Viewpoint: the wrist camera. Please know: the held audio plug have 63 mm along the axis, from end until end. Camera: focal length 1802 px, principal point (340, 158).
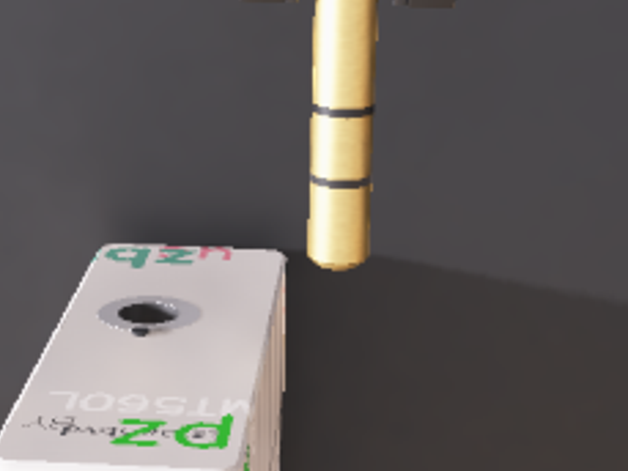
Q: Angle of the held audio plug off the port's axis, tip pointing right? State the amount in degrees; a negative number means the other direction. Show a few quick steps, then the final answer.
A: Tip at (338, 262)
20 mm back along its center line: (344, 77)
If it were straight, that would be at (344, 77)
The difference has a component of 0.0 px left
At about 9.74 px/mm, that's 0.0 / 9.74 = 0.0 mm
Its tail end leans asin(0.0 / 20) = 0° that way
Answer: 0
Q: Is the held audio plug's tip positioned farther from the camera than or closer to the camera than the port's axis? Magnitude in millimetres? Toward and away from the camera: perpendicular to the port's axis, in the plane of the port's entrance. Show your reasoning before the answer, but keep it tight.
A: Tip at (338, 262), port at (149, 313)
Gap along the axis ≈ 11.3 mm
Pushed straight in, it lands at (334, 362)
Its miss has a component of 46.7 px closer to the camera
Scale that way ≈ 3.26 px/mm
Offset = 46.7 / 3.26 = 14.3 mm
Answer: 14.3 mm closer
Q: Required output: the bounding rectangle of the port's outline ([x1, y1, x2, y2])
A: [117, 303, 180, 324]
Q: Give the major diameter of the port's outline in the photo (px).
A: 62
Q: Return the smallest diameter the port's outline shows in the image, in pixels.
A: 21
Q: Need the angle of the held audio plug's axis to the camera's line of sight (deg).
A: 71
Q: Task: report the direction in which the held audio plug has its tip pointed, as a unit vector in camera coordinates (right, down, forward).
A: [-0.03, 0.96, 0.26]
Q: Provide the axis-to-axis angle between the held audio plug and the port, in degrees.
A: 0
